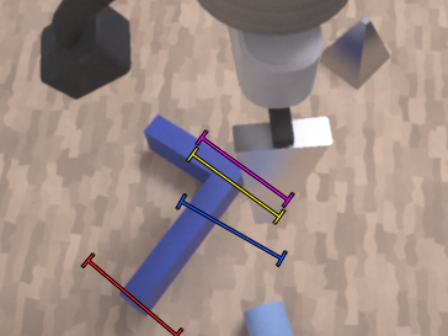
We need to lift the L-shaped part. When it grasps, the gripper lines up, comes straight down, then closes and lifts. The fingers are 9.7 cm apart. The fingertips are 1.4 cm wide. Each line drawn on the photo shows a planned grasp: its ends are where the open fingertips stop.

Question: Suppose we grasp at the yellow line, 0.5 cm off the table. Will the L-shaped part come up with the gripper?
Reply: No
